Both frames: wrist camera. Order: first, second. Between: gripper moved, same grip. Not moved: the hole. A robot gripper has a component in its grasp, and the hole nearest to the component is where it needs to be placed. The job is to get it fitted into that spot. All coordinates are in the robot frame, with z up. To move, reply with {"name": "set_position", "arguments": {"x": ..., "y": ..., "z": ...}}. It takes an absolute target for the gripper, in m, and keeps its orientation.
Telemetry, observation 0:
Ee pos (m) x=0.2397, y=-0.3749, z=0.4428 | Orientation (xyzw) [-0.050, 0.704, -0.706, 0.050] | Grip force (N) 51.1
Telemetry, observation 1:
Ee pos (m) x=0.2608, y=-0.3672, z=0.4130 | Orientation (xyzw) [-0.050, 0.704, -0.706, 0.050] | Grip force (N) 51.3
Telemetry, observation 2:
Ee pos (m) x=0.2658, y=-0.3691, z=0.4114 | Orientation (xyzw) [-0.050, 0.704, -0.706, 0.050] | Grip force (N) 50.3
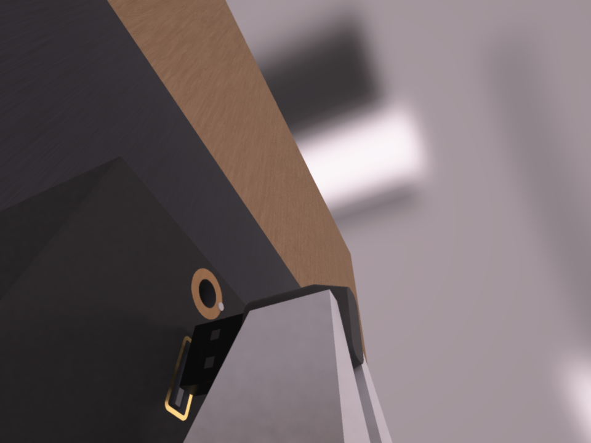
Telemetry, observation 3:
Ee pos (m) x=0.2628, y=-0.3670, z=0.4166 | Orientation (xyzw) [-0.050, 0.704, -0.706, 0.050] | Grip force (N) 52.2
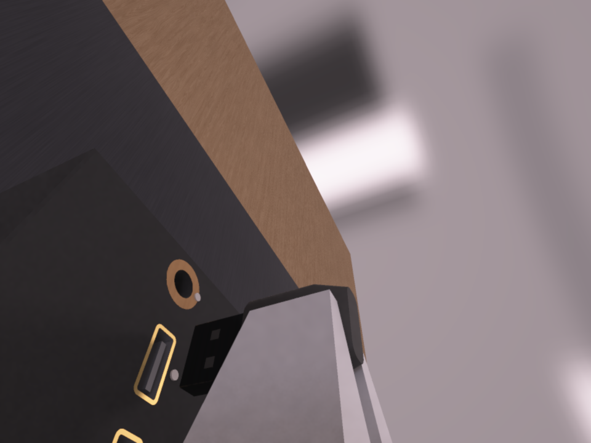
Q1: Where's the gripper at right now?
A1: x=0.2628, y=-0.3670, z=0.4166
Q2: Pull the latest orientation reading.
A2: [-0.050, 0.704, -0.706, 0.050]
